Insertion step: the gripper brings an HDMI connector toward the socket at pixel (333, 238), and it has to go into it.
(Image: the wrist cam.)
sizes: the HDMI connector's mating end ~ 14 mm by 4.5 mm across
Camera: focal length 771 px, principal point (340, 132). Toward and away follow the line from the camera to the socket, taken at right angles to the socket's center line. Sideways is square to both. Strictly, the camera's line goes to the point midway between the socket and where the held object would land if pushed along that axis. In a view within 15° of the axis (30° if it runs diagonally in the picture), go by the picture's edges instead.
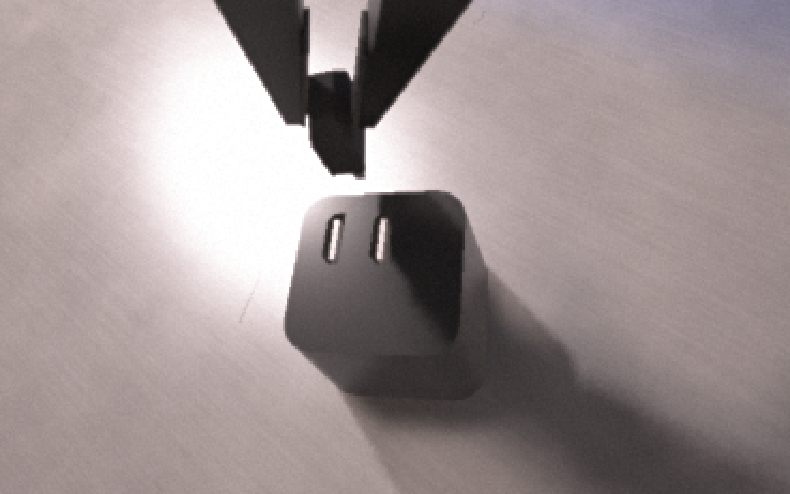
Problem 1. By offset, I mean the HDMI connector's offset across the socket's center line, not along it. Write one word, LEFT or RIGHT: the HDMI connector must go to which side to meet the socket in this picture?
LEFT

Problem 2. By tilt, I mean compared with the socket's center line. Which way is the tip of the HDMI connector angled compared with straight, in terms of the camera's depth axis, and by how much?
Away from the camera, 3°

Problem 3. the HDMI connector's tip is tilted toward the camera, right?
no

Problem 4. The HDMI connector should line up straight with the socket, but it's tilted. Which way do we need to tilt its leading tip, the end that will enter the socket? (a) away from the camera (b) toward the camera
b

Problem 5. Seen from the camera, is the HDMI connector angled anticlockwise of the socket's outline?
Yes

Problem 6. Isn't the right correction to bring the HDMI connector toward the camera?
Yes
